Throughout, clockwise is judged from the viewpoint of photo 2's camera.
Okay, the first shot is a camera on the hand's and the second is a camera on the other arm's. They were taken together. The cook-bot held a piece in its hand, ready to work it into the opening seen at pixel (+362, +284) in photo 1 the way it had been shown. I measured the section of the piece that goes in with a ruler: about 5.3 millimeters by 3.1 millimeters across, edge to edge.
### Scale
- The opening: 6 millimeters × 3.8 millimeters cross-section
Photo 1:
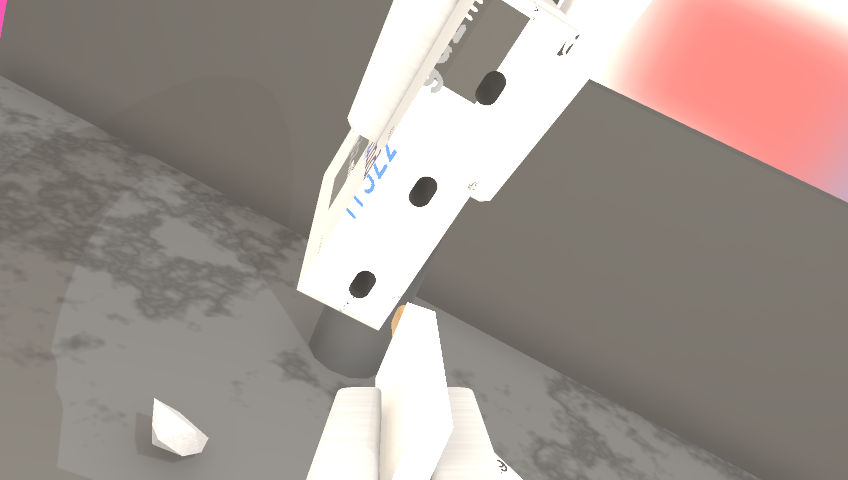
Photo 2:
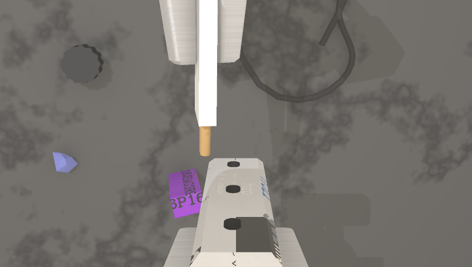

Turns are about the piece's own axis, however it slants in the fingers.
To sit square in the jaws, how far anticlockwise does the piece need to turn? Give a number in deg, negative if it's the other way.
21
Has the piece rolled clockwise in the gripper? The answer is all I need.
yes
